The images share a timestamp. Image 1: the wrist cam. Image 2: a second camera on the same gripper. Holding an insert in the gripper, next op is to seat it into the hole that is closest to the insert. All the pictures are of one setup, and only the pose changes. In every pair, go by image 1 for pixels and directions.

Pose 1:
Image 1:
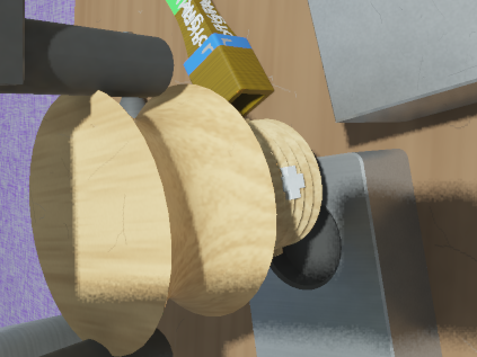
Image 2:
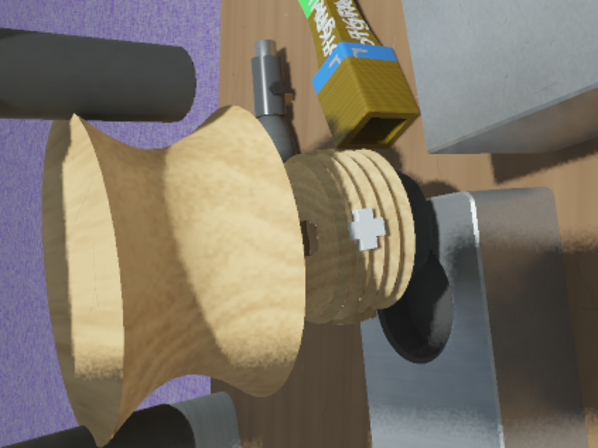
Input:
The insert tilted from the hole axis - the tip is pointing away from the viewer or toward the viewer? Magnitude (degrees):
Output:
toward, 4 deg
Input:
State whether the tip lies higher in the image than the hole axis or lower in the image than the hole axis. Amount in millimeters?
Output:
higher, 17.1 mm
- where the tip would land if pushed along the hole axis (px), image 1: (294, 177)
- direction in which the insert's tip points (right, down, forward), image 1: [0.76, -0.06, 0.65]

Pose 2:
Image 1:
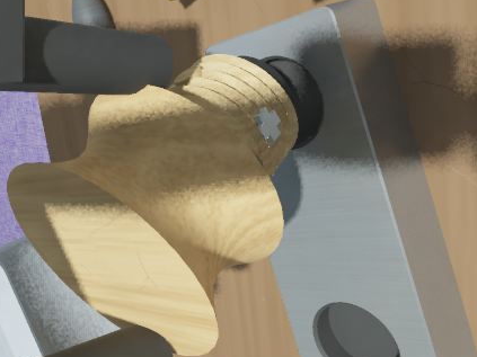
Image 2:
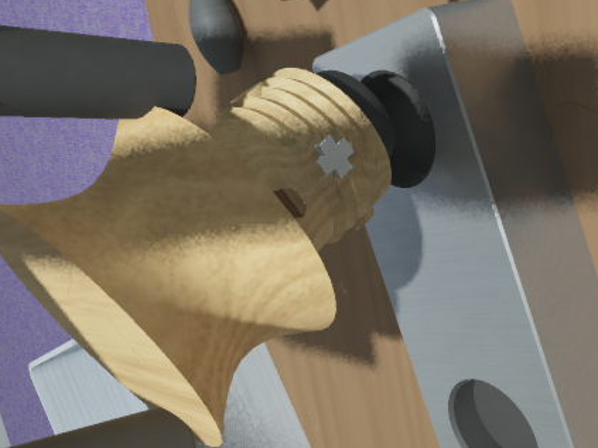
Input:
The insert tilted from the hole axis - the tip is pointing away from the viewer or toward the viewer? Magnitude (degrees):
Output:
toward, 7 deg
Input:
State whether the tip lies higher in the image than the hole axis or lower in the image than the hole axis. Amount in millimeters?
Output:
higher, 6.0 mm
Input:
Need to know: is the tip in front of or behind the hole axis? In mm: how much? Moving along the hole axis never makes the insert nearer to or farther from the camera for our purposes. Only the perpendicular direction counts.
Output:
behind, 0.9 mm
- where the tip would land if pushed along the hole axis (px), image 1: (269, 85)
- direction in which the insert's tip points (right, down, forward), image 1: [0.55, -0.58, 0.60]
